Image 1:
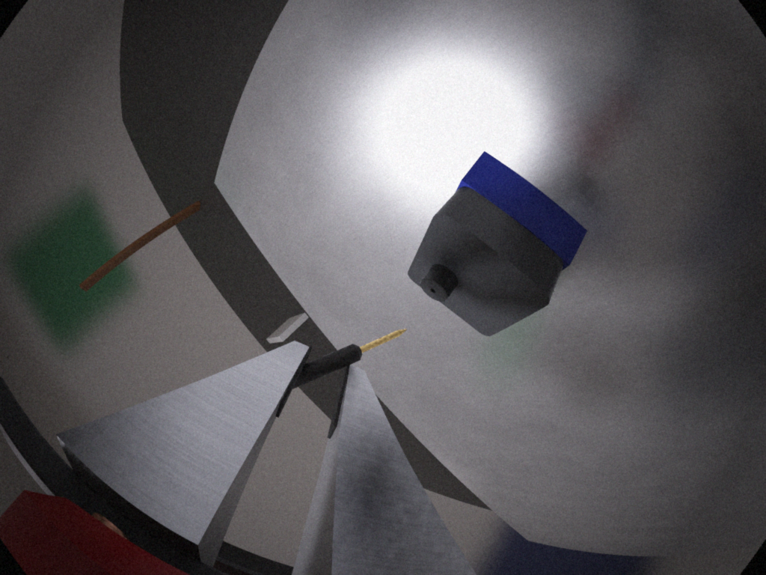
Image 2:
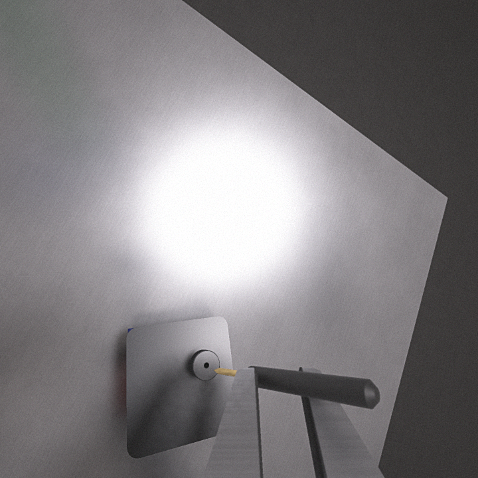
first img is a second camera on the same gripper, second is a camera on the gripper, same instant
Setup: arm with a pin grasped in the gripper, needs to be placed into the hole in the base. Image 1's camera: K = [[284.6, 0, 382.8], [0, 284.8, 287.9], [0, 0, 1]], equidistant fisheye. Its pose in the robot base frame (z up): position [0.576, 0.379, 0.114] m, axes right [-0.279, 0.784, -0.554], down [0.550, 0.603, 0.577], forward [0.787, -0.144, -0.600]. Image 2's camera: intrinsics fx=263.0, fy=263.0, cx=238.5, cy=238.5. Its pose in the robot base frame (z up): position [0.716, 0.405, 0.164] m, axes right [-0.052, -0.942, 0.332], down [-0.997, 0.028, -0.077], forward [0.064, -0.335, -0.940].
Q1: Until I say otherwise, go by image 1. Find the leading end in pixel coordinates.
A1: (406, 329)

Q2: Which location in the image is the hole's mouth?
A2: (433, 291)

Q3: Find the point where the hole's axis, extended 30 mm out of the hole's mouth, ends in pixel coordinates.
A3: (390, 346)

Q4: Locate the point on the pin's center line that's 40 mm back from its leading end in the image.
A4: (310, 371)

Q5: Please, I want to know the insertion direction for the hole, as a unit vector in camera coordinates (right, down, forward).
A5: [0.61, -0.70, 0.37]

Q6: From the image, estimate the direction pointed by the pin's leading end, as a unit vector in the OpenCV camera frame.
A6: [0.88, -0.34, 0.34]

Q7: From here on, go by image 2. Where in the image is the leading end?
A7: (214, 370)

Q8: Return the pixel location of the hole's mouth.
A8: (206, 365)

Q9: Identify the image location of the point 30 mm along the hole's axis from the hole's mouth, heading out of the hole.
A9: (221, 372)

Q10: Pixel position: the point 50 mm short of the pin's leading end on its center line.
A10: (322, 386)

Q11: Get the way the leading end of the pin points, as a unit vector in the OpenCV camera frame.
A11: [-0.69, 0.24, 0.68]

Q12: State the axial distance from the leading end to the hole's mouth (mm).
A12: 20.3 mm

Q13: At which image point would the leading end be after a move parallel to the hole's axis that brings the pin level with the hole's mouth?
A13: (204, 365)

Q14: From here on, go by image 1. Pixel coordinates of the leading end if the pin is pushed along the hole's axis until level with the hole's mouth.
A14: (434, 292)

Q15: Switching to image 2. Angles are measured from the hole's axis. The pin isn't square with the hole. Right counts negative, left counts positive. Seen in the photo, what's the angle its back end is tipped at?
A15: -26°

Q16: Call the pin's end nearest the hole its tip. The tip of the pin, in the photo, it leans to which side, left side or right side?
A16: left

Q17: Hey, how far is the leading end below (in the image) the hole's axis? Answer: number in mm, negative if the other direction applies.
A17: 0.1

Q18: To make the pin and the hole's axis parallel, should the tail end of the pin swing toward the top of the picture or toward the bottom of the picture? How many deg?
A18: up, 1 deg

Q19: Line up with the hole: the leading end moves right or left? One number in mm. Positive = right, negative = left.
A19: 0.9
